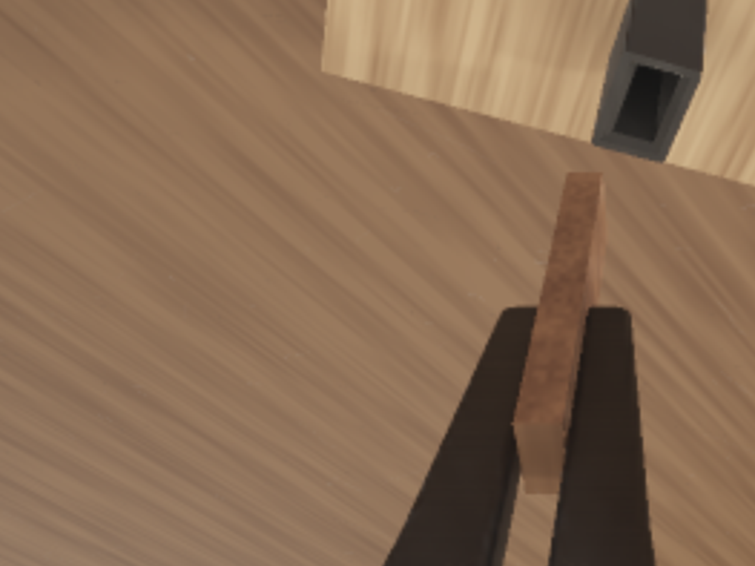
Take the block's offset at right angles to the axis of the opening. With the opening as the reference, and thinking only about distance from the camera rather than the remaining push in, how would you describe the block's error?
Further from the camera than the target
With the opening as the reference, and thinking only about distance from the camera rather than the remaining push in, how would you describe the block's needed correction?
Closer to the camera
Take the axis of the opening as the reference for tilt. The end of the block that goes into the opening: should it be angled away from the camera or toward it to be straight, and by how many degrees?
Toward the camera, 6.2°
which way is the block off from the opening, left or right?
left
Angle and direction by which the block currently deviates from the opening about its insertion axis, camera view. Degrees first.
18.5° counterclockwise
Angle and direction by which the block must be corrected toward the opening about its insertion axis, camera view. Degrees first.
18.5° clockwise
